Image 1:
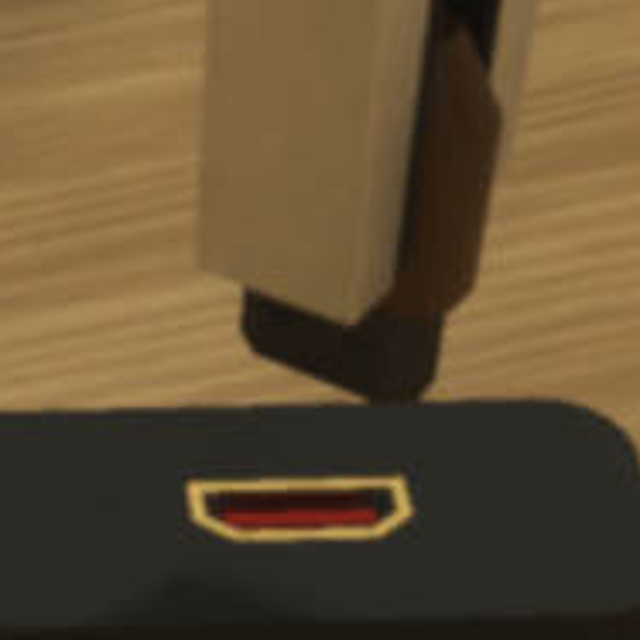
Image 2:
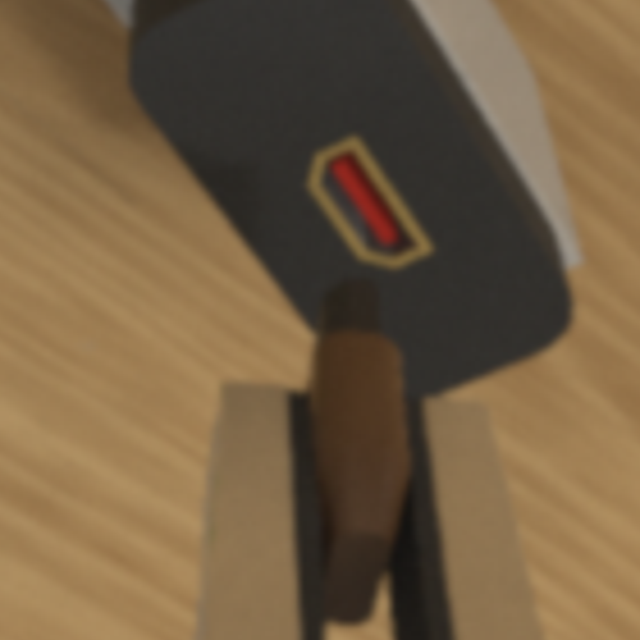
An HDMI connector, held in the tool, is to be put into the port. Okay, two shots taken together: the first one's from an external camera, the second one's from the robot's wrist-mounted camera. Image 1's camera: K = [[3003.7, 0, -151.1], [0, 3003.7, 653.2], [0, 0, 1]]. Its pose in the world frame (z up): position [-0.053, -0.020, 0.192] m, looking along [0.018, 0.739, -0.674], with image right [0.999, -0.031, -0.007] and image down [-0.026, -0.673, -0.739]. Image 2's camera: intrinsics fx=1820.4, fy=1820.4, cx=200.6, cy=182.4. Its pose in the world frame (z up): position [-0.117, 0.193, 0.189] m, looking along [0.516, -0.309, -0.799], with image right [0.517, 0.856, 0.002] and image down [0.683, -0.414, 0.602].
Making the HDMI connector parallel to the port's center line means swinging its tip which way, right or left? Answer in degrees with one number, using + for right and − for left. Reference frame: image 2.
-1

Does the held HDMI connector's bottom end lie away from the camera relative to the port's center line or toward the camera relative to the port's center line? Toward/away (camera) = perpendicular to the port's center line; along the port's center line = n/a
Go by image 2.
away

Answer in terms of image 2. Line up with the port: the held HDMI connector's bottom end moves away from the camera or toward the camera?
toward

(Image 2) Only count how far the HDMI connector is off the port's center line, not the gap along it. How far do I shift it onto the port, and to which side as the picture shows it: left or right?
3.6 mm to the right

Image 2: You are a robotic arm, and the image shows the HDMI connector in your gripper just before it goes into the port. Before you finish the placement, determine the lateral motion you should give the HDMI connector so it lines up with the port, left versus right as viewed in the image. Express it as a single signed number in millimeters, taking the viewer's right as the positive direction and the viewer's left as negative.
+3.6 mm

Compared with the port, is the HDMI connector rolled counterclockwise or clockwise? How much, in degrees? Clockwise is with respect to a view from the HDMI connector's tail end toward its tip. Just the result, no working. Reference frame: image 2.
clockwise, 37°
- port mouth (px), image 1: (301, 509)
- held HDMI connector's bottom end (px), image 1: (329, 364)
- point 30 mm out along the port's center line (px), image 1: (343, 165)
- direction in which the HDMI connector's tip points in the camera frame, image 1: [0.01, 0.72, 0.69]
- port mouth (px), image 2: (365, 208)
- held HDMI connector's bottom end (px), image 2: (339, 334)
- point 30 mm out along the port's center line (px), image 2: (391, 426)
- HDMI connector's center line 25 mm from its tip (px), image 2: (352, 546)
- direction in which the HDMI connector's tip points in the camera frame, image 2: [0.02, -0.61, 0.79]
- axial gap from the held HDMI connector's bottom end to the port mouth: 16.3 mm
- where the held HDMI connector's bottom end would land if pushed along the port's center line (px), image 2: (329, 223)
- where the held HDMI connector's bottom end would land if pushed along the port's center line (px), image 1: (307, 543)
